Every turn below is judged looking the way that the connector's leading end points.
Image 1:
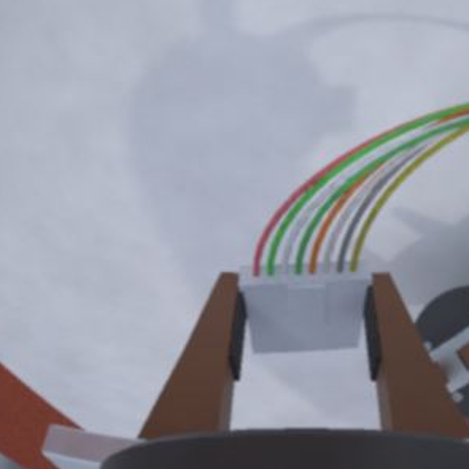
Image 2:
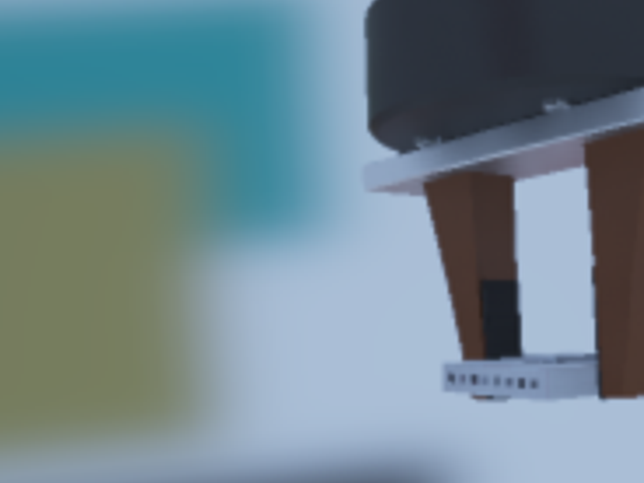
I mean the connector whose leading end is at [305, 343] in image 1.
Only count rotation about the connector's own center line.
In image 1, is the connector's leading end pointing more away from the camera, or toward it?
Away
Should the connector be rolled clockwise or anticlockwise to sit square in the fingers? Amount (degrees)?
4° clockwise
